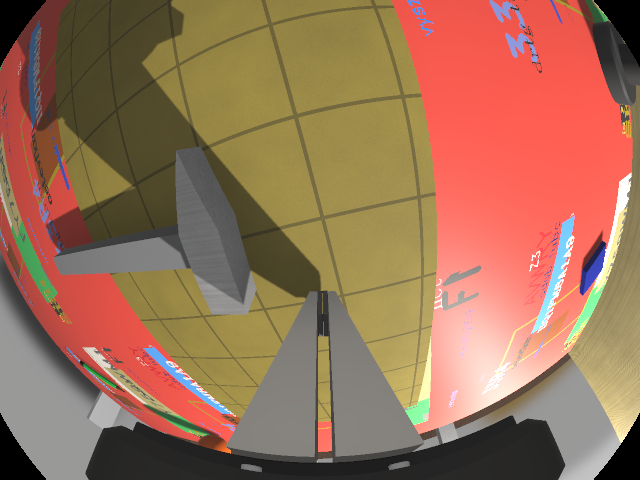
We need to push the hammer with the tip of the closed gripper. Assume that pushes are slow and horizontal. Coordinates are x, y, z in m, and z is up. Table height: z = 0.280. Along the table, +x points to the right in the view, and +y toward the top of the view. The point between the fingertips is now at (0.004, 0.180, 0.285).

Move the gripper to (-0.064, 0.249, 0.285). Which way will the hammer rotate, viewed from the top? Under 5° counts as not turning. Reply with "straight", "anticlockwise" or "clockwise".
anticlockwise

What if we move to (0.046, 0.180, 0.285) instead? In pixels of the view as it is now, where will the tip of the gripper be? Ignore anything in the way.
(399, 299)

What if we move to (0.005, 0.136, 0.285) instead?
(324, 351)
